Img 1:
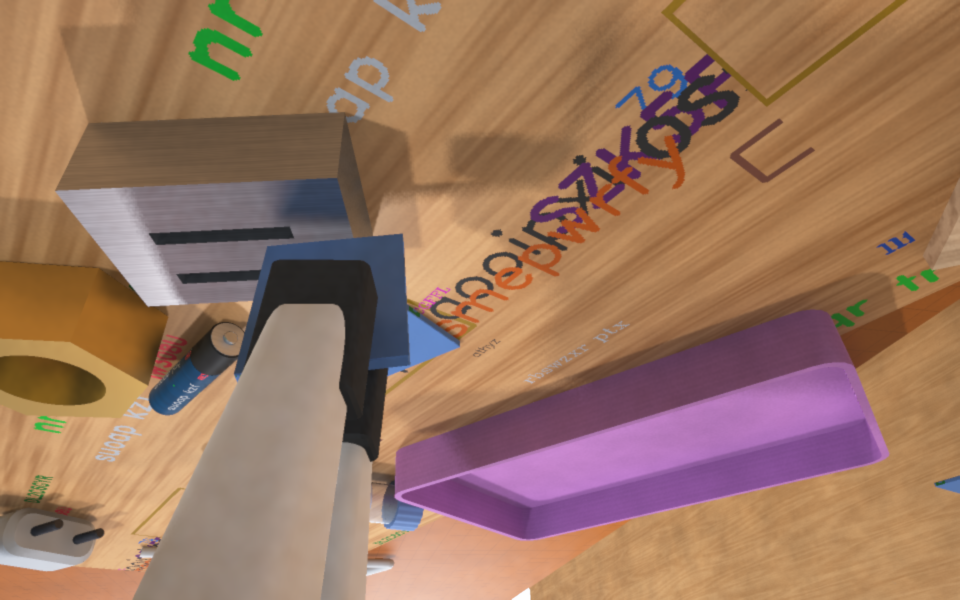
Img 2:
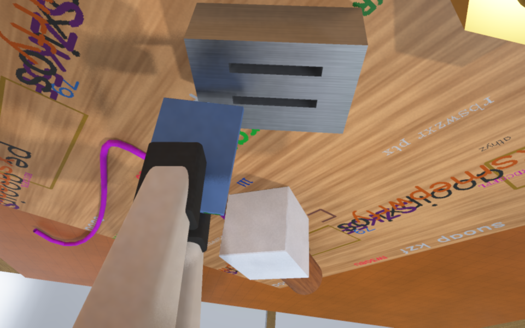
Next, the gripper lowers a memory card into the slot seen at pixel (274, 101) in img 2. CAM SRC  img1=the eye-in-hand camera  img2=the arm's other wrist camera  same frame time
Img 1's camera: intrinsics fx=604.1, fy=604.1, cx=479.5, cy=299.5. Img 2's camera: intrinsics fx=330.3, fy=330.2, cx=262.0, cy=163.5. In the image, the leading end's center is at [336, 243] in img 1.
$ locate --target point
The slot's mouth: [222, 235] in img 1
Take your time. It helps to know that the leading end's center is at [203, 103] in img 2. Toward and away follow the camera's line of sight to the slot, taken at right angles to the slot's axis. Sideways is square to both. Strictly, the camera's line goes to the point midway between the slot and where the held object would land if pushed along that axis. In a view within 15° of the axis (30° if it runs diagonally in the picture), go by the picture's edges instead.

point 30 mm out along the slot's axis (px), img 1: [184, 383]
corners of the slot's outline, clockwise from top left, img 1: [148, 233], [289, 226], [294, 238], [156, 245]
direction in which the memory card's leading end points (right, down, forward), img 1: [-0.13, -0.62, 0.77]
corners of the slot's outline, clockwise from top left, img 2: [232, 95], [317, 99], [316, 107], [233, 103]
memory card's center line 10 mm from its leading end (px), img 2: [196, 133]
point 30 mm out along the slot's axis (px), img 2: [267, 187]
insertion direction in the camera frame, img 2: [0.08, -0.81, 0.58]
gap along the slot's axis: 2.7 mm
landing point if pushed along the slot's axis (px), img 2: [205, 97]
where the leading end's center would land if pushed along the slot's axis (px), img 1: [337, 232]
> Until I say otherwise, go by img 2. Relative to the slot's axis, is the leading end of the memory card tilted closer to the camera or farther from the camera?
closer
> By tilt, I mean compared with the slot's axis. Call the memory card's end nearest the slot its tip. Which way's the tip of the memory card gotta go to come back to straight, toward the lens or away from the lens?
Away
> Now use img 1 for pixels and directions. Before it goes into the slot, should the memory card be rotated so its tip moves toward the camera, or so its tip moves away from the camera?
It should be rotated so its tip moves toward the camera.
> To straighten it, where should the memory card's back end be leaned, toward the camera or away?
It should be leaned away from the camera.
